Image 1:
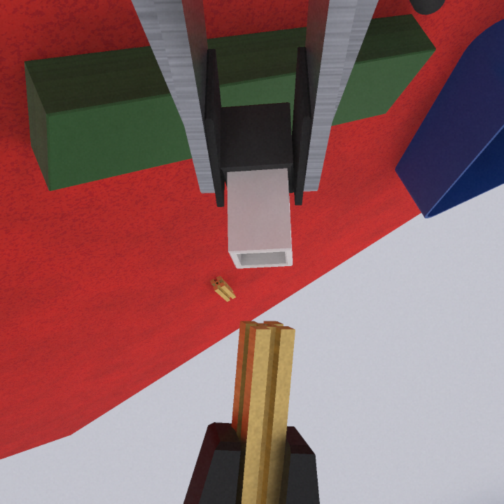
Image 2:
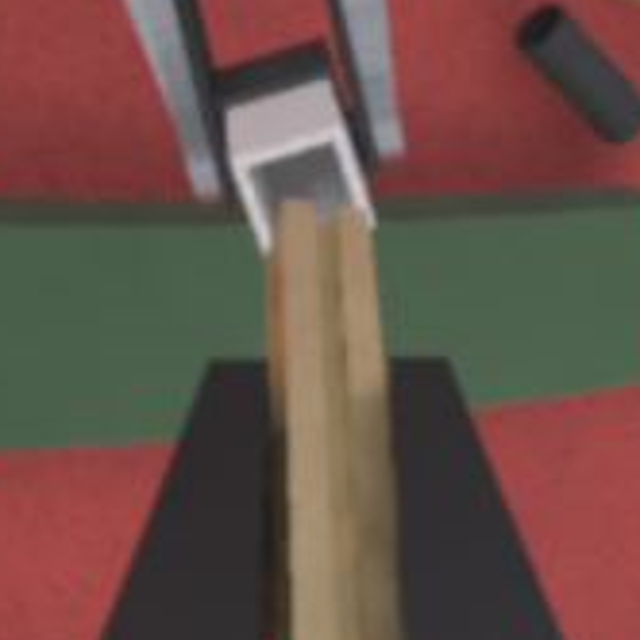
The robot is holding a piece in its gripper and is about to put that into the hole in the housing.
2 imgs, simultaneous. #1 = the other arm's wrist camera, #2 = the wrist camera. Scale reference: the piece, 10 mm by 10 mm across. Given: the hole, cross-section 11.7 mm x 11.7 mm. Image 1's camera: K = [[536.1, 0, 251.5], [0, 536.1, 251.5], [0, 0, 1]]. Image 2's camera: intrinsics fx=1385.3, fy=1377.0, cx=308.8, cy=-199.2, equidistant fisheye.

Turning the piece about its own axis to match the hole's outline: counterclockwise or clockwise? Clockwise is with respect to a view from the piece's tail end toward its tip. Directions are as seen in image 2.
counterclockwise

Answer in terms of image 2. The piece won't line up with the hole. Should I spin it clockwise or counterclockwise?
Spin it 29° counterclockwise.

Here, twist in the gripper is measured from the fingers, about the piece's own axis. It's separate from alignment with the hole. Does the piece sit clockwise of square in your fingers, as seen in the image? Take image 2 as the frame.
Yes

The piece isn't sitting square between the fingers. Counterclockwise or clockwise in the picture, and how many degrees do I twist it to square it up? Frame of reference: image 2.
Counterclockwise, 13°

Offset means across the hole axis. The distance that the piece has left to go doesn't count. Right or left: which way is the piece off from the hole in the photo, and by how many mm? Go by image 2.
Right, 0.6 mm

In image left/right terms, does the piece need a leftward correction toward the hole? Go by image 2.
Yes

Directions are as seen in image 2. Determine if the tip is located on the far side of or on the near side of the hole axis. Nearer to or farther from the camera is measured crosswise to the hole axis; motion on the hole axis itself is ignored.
near side

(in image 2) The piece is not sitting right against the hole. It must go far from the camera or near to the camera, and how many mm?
Far from the camera, by 1.4 mm.

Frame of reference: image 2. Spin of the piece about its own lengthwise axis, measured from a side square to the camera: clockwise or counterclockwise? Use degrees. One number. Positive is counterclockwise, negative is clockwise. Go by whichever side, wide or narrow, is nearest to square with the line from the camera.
-14

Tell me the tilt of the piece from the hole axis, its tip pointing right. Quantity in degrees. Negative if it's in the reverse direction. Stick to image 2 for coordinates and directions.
6

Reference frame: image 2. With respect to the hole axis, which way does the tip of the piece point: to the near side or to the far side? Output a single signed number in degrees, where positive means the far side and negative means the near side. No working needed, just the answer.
-20

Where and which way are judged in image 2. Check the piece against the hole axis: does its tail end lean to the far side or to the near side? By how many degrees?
far side, 20 deg
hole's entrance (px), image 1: x=262, y=259
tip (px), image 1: x=267, y=325
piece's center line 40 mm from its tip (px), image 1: x=253, y=488
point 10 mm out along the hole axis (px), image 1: x=263, y=299
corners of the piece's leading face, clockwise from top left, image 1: x=240, y=320, x=277, y=321, x=295, y=329, x=256, y=329
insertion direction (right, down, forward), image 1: [-0.03, -0.96, 0.29]
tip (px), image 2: x=316, y=234
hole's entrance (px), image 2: x=303, y=195
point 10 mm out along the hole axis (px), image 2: x=309, y=224
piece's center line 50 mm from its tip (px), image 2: x=334, y=597
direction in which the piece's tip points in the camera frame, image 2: [-0.03, -0.43, 0.90]
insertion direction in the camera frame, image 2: [-0.07, -0.09, 0.99]
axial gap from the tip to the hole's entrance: 16.6 mm
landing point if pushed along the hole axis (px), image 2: x=306, y=184
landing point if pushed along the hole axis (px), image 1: x=264, y=258
